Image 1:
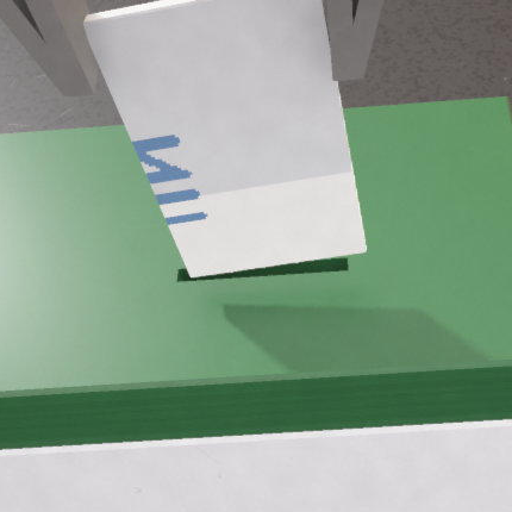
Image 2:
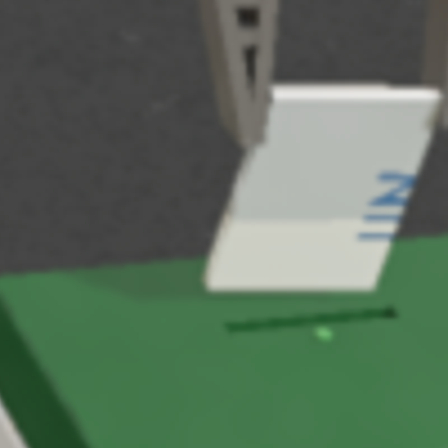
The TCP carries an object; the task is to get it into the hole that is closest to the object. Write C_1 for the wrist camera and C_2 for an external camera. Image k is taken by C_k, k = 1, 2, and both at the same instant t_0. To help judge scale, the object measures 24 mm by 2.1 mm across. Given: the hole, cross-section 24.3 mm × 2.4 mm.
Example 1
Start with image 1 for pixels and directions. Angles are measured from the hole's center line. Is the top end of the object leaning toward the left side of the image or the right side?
Left side
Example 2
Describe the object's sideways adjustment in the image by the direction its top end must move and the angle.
Right, 4°
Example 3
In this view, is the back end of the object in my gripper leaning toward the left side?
Yes
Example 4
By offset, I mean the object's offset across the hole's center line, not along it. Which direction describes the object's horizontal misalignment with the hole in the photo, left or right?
Right
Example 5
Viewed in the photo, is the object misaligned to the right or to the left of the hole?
Right
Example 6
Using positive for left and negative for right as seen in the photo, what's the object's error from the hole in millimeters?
-2.3 mm
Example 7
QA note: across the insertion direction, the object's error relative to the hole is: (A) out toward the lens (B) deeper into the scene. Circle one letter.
A
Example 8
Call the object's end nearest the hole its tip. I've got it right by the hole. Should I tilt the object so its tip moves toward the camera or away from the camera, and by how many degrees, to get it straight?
Tip away from the camera, 11°
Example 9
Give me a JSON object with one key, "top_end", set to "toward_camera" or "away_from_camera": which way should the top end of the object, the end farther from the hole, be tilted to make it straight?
{"top_end": "toward_camera"}
